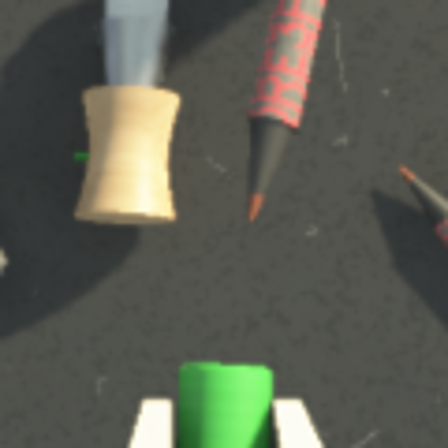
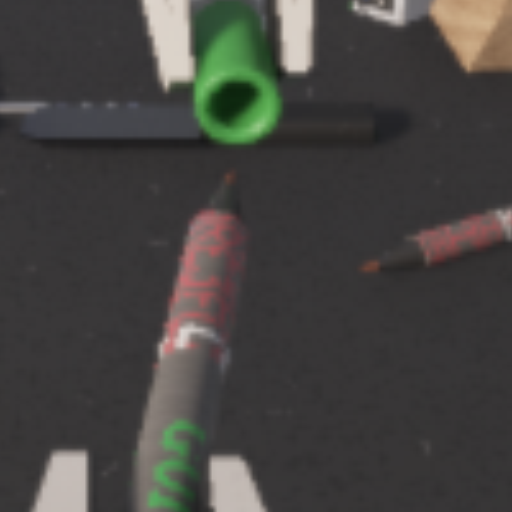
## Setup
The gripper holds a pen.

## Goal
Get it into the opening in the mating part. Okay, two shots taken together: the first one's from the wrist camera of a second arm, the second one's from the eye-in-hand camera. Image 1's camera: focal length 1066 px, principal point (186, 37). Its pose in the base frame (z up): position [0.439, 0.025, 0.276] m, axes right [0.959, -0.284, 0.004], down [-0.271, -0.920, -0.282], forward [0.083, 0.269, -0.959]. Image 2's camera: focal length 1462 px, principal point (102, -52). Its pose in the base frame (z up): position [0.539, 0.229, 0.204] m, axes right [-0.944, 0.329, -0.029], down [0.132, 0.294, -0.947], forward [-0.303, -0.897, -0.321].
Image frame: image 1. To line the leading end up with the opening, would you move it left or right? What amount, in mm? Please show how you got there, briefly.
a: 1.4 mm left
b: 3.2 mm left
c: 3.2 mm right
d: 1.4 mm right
Leading end at (250, 220), opening at (225, 367)
Gap along the axis ≈ 23.5 mm
Pushed straight in, it lands at (245, 368)
Its miss has a component of 19.9 px right
Scale that way ≈ 6.3 px/mm
Offset = 19.9 / 6.3 = 3.2 mm
Answer: b

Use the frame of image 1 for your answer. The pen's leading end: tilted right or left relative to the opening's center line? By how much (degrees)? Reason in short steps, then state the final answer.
Leading end at (250, 220)
30 mm back along its center line: (287, 55)
If it were straight, that would be at (255, 49)
The difference has a component of 31.7 px right
At about 5.71 px/mm, that's 31.7 / 5.71 = 5.6 mm
Its rear end leans asin(5.6 / 30) = 11° that way, so its leading end points left
Answer: Left, 11°
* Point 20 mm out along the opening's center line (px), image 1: (230, 241)
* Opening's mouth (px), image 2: (239, 108)
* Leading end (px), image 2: (231, 173)
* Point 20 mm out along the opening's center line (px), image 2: (249, 168)
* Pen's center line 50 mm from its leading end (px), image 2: (187, 388)
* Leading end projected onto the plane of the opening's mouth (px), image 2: (221, 101)
